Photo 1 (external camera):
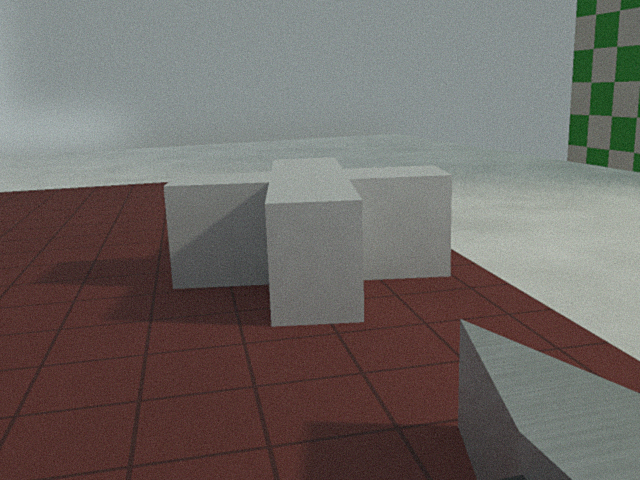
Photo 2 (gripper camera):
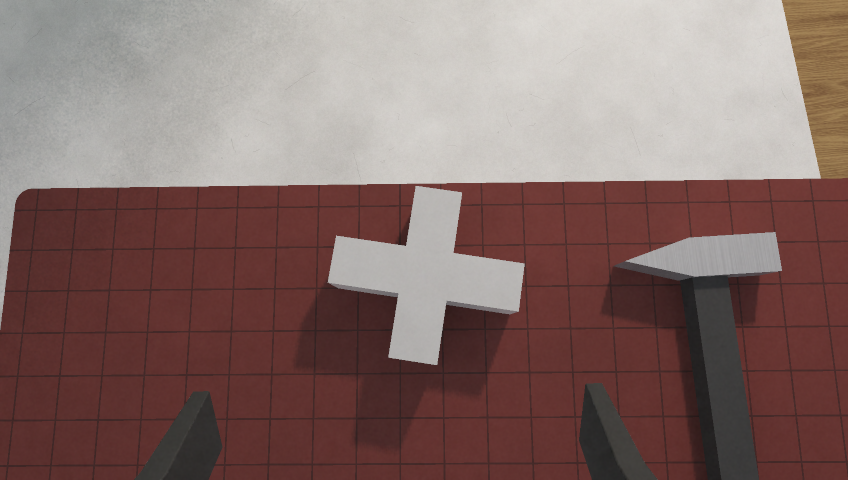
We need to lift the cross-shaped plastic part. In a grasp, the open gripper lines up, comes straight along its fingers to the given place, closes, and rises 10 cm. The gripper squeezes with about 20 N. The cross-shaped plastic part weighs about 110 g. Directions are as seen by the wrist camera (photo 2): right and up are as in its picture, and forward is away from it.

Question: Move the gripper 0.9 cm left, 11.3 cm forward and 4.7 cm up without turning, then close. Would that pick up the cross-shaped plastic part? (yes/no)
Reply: no
